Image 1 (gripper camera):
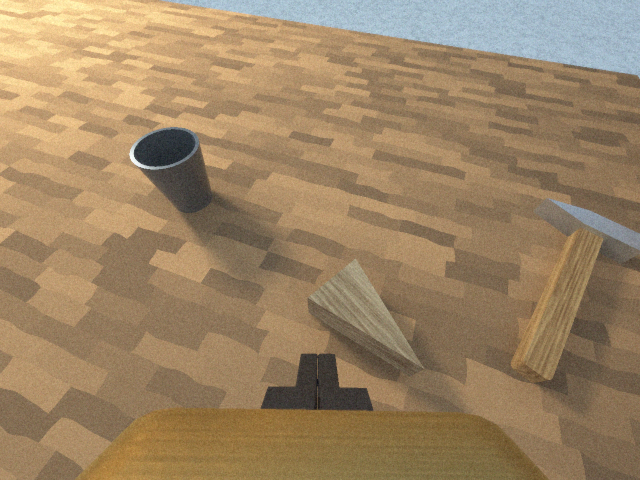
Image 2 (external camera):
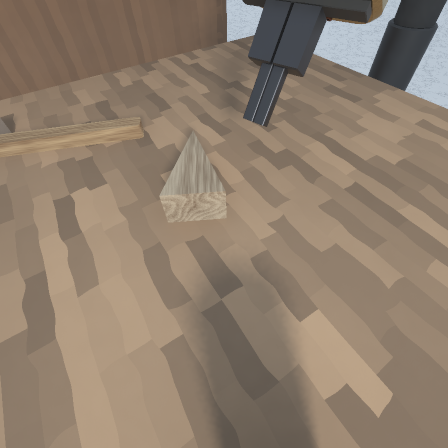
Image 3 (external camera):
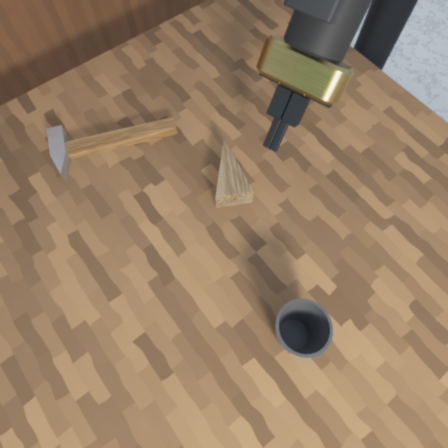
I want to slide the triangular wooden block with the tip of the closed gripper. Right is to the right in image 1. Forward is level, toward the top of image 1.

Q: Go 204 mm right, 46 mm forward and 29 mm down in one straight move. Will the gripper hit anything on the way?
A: No
